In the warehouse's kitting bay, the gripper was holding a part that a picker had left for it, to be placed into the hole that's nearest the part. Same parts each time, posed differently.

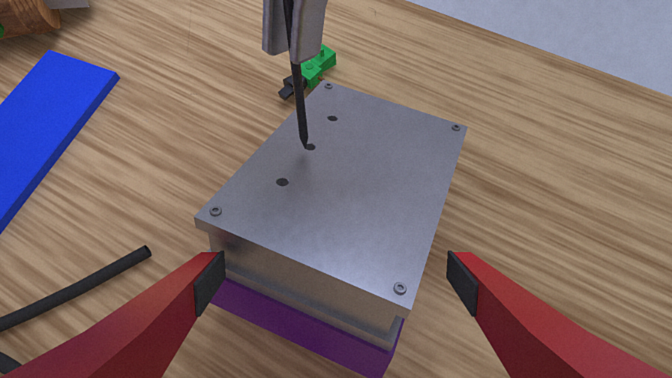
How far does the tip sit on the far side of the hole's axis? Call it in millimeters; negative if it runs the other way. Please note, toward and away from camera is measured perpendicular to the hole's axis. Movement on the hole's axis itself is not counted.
-4.0

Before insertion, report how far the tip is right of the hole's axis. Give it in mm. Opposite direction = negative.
-2.0
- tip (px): (305,148)
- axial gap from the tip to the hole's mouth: 1.8 mm

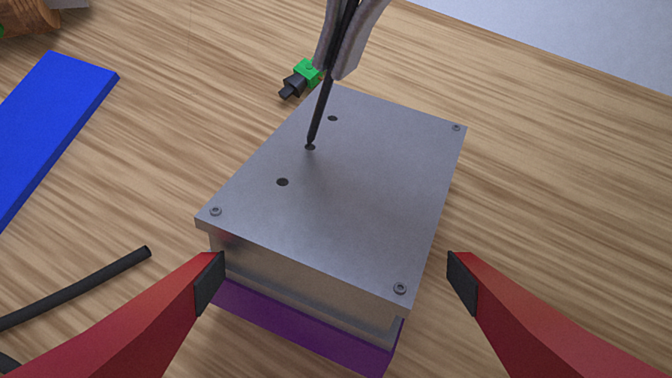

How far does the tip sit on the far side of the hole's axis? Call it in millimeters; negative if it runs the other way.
-0.6

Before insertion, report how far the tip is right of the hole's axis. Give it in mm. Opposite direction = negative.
-1.0
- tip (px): (307,146)
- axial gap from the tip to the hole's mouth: 0.2 mm

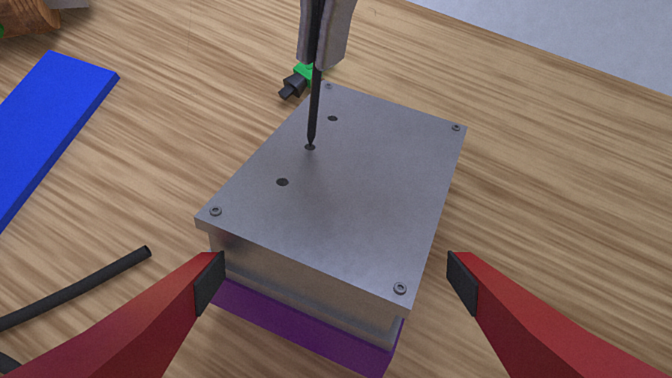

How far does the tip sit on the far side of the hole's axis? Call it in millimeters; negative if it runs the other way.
0.0

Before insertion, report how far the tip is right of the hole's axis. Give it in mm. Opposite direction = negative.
0.0
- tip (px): (310,146)
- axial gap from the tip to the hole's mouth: 0.2 mm

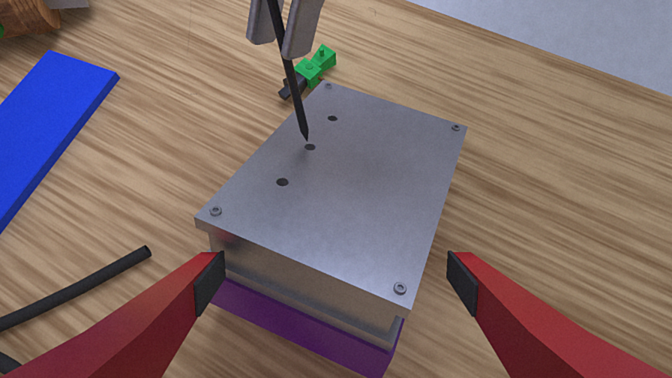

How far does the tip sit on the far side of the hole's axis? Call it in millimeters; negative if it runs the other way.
1.6

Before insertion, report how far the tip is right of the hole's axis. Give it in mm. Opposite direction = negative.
-1.5
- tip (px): (307,141)
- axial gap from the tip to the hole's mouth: 1.6 mm

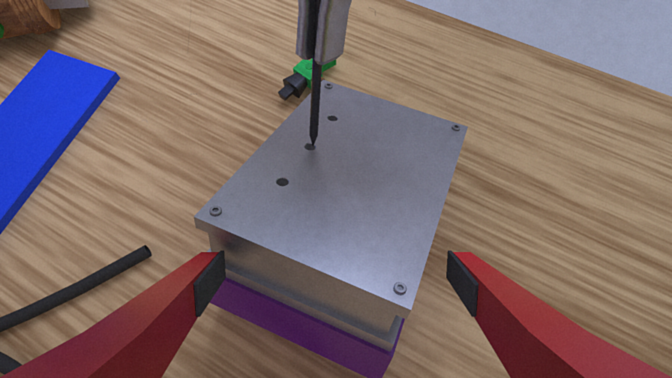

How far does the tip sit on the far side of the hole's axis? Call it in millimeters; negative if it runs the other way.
0.8

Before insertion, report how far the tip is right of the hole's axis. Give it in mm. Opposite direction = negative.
1.3
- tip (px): (313,145)
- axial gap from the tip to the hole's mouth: 0.2 mm
